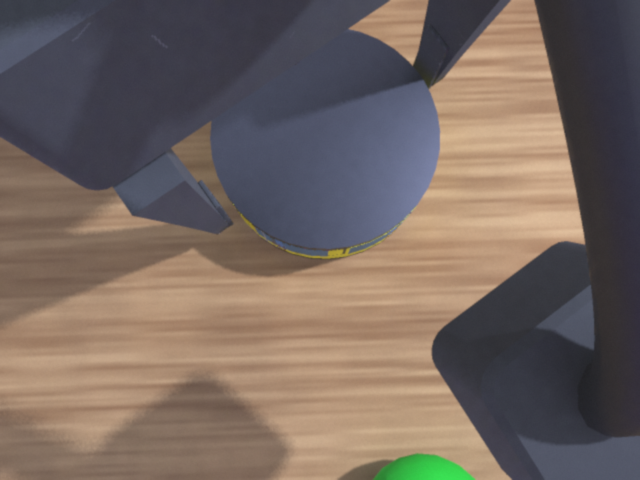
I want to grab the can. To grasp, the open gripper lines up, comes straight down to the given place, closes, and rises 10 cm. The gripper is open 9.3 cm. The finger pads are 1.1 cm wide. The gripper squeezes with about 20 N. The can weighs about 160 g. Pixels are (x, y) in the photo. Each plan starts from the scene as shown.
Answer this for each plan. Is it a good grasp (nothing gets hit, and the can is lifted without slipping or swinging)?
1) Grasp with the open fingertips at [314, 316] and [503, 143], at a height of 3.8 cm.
No
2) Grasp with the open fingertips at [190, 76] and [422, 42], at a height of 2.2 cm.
No
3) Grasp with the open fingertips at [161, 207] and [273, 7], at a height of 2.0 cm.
No
